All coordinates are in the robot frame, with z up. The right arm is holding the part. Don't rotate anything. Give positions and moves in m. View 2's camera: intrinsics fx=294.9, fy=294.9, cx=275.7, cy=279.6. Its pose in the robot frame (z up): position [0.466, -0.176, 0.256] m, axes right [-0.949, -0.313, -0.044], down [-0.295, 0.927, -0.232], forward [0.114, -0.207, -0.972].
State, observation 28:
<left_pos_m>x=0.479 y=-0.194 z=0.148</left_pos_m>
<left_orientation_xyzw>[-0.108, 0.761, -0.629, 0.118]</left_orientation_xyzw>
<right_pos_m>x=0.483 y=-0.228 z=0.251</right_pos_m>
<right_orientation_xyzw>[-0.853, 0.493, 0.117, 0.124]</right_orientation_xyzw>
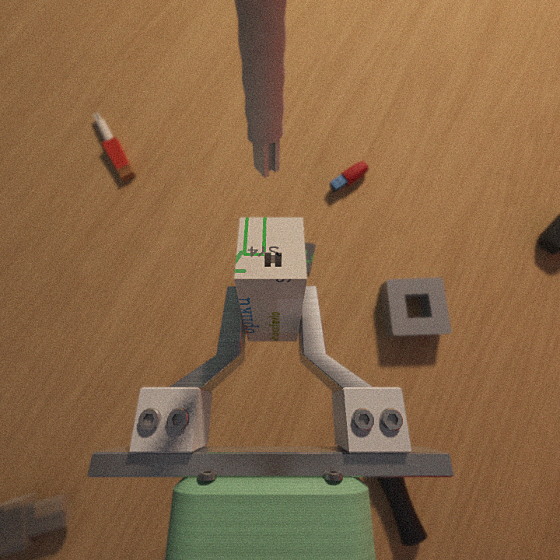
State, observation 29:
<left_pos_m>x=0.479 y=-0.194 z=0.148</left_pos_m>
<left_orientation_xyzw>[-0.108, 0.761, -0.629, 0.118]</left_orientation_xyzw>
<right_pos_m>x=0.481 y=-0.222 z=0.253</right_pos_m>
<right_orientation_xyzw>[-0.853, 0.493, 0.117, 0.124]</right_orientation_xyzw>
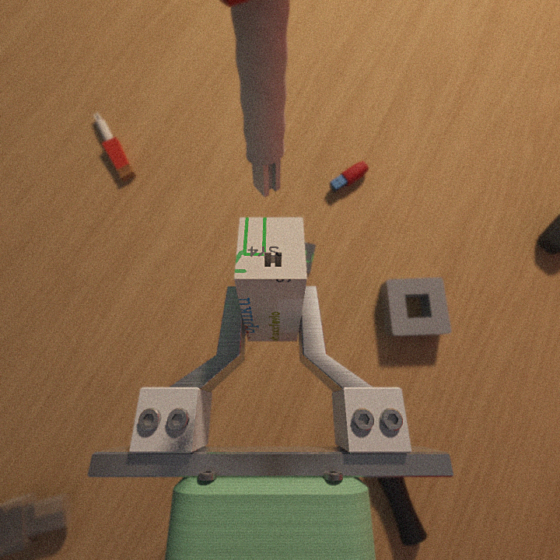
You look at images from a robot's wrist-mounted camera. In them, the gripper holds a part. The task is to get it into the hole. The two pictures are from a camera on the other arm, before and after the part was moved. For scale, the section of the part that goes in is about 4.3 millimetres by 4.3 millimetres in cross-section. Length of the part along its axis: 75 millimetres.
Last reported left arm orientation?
[-0.108, 0.761, -0.629, 0.118]

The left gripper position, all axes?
x=0.479 y=-0.194 z=0.148
